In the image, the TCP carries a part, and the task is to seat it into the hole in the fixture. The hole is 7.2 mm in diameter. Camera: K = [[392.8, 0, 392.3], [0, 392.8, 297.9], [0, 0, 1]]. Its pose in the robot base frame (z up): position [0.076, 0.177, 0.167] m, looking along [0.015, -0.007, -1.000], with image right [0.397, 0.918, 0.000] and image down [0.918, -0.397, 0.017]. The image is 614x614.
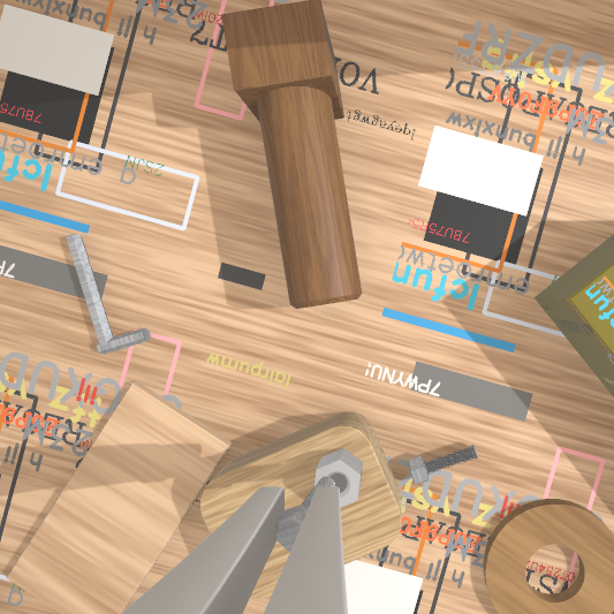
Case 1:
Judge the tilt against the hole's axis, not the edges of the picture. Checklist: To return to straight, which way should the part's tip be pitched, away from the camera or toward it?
The tip should be pitched 4° away from the camera.
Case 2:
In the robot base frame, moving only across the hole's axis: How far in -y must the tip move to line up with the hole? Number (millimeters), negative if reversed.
-1.8
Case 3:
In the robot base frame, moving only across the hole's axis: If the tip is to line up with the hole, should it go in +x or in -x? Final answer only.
+x
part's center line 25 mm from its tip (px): (295, 528)
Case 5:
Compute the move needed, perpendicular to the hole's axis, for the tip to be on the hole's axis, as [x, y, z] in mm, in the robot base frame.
[3.0, 1.8, 0.0]
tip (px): (327, 484)
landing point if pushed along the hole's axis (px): (328, 479)
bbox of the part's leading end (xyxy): [319, 475, 335, 492]
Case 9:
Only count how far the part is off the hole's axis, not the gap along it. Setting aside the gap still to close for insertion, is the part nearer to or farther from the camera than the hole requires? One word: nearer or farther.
nearer
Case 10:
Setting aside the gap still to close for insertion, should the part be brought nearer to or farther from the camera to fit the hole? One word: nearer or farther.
farther
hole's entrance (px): (336, 485)
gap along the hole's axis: 3.6 mm
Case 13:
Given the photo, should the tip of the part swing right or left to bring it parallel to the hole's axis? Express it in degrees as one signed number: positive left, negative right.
10
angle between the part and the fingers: 11°
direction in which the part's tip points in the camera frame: [0.19, -0.03, 0.98]
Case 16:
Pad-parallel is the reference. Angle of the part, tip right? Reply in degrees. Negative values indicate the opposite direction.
11
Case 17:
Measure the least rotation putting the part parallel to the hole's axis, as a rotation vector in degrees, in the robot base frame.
[-11, 4, 0]
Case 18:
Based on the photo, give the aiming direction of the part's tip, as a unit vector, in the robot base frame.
[0.06, 0.18, -0.98]
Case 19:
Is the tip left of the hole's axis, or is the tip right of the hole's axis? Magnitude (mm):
left, 3.3 mm
